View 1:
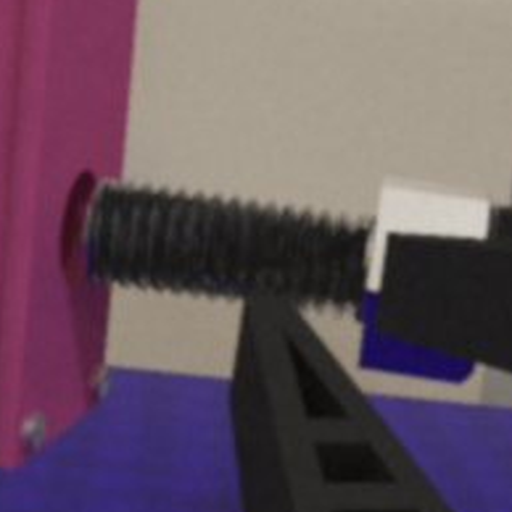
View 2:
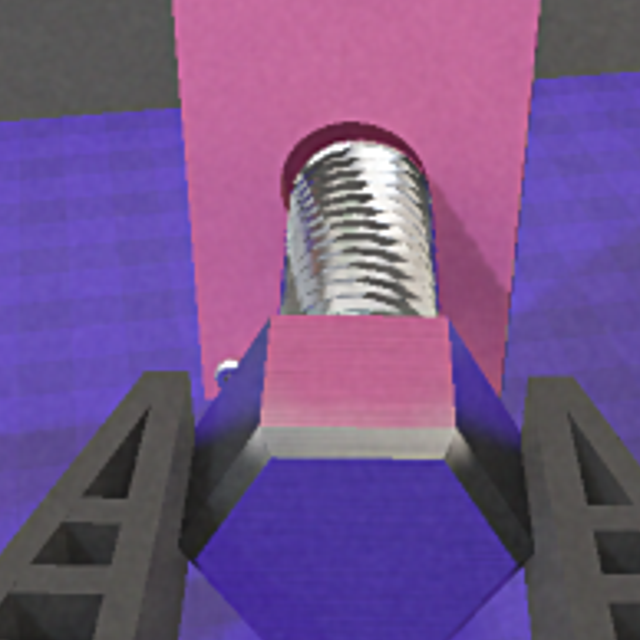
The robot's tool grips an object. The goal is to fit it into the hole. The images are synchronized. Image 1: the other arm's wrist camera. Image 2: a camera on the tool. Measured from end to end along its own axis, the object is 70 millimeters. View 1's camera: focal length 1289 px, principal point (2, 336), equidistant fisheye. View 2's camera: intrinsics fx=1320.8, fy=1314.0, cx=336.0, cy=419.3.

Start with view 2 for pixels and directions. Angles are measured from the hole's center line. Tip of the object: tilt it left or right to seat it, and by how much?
Right by 4°
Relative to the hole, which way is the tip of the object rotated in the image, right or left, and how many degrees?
Left, 4 degrees
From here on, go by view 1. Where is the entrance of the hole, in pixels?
(80, 227)
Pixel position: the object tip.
(94, 230)
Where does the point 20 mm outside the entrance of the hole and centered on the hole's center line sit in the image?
(187, 243)
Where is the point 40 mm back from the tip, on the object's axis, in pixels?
(315, 261)
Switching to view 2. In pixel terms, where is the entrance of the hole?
(354, 189)
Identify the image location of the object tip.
(360, 200)
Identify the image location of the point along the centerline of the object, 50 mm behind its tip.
(357, 430)
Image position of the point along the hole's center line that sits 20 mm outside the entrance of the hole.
(341, 266)
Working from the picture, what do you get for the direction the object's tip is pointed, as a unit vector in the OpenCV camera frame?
[0.02, -0.64, 0.77]
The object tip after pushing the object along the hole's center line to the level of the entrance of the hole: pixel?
(362, 192)
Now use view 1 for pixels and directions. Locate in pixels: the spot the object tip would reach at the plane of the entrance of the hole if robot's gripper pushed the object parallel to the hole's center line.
(82, 228)
